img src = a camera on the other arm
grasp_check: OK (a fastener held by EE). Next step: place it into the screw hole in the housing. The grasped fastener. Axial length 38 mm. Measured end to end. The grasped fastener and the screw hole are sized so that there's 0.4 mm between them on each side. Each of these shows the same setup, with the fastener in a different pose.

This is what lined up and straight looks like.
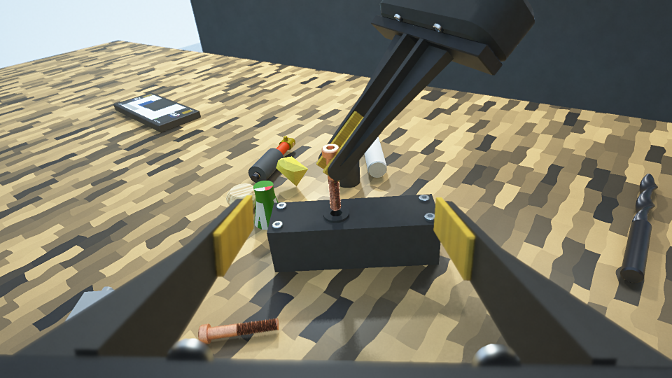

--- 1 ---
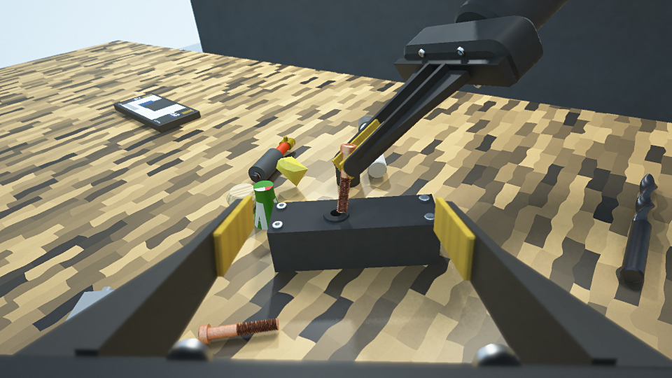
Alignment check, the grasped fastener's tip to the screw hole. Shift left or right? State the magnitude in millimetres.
Left, 3.2 mm
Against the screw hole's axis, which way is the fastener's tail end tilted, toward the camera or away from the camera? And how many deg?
Away, 18°
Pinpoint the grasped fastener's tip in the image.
(341, 211)
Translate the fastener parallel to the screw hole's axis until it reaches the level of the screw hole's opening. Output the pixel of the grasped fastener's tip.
(342, 214)

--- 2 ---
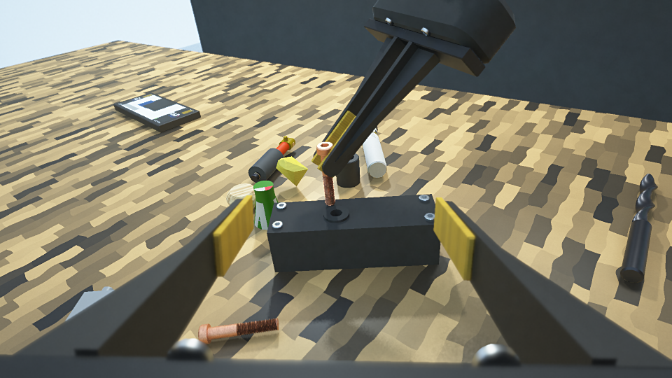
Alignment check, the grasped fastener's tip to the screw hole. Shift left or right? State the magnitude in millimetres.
Right, 2.9 mm
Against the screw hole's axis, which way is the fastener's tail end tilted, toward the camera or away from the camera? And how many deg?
0°
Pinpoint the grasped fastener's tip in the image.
(330, 203)
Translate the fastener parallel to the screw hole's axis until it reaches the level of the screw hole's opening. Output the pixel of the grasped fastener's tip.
(330, 203)

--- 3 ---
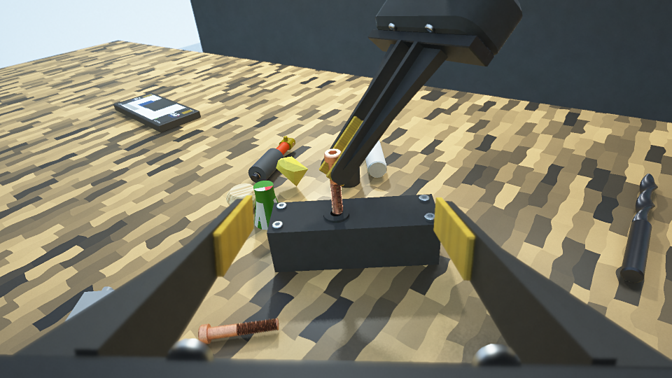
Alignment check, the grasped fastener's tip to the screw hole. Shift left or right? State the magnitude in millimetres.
Left, 1.0 mm
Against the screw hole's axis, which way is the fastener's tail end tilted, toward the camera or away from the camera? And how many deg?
0°
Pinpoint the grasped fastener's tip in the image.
(337, 211)
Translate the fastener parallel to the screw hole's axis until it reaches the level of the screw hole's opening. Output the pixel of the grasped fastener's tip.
(337, 211)

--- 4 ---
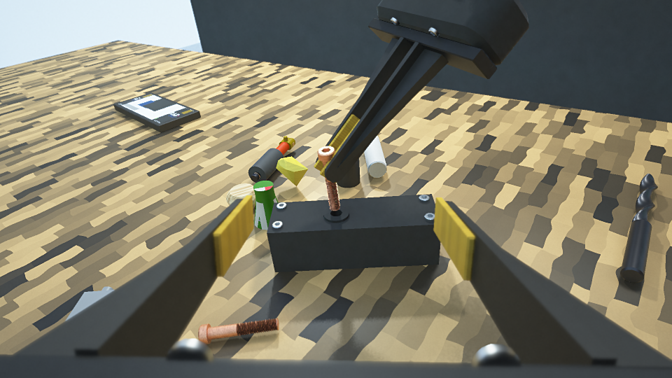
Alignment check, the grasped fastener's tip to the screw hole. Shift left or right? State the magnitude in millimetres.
Right, 0.4 mm
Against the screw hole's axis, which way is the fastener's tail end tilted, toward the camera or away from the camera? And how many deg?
Toward, 2°
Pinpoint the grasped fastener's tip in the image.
(335, 208)
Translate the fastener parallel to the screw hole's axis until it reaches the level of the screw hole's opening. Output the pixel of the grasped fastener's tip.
(335, 210)
